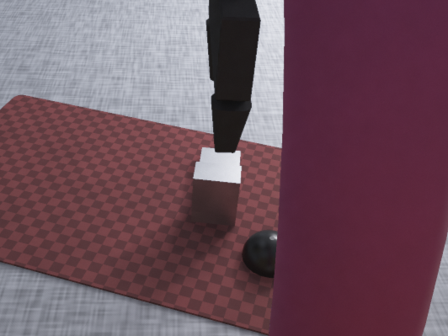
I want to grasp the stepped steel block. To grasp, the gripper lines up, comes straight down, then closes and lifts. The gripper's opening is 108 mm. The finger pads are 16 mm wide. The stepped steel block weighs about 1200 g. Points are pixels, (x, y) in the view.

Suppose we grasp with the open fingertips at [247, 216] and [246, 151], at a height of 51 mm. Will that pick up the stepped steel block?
No
